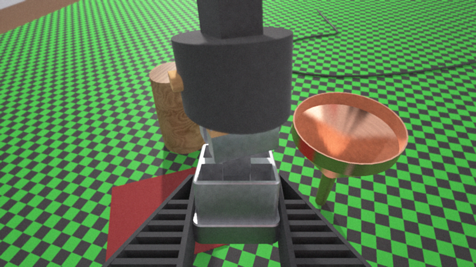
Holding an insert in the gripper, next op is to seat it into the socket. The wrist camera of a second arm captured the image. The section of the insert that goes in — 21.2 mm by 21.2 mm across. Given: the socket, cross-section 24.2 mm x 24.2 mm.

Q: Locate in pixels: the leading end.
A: x=237, y=142
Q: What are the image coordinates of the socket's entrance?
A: x=236, y=160
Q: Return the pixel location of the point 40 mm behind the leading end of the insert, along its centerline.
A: x=226, y=13
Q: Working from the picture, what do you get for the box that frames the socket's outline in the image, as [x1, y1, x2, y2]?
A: [198, 144, 274, 180]
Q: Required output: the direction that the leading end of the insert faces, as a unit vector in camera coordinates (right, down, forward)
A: [0.07, 0.88, 0.47]
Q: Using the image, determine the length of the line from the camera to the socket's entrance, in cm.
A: 8.8 cm
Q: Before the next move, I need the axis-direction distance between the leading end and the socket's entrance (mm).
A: 6 mm
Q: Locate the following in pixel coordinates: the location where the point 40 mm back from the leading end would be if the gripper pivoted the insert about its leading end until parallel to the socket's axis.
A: x=237, y=13
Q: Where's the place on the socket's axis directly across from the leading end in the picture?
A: x=236, y=144
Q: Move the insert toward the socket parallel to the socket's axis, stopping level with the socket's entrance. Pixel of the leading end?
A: x=237, y=157
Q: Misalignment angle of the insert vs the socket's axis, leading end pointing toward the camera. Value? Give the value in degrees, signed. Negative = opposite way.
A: -3
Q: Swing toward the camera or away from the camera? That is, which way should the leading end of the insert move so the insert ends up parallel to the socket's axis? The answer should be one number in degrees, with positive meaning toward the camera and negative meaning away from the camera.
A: +3
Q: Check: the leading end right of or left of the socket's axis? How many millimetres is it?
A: 0 mm
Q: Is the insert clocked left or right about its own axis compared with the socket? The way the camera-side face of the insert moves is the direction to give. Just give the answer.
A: Right
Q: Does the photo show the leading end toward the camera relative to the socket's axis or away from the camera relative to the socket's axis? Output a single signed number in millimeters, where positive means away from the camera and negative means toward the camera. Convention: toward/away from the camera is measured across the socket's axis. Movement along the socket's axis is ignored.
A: +2
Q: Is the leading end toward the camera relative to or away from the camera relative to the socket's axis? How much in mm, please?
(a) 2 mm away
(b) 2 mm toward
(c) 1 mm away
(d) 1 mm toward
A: a
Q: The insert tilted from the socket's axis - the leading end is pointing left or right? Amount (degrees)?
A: Right, 4°
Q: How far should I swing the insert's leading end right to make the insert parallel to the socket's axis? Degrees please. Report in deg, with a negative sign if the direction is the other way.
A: -4
